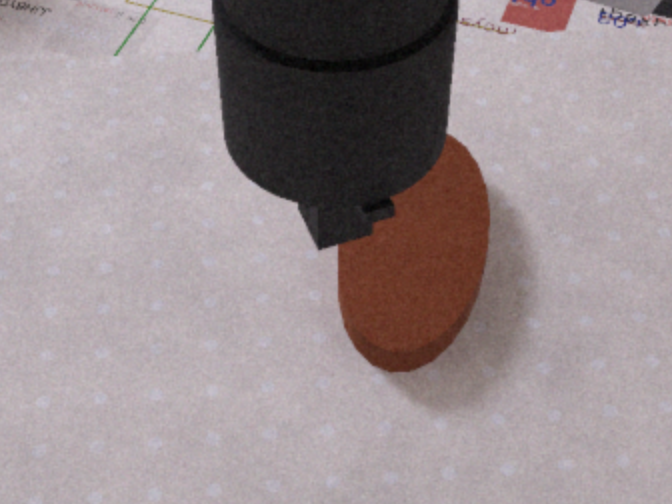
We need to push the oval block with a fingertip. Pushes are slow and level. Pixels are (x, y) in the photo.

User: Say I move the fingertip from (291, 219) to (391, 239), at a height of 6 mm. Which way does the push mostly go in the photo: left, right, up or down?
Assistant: right

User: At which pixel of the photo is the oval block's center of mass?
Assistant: (413, 243)

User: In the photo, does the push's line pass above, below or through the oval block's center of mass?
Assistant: Through it

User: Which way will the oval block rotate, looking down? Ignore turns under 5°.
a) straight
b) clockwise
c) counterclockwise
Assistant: a
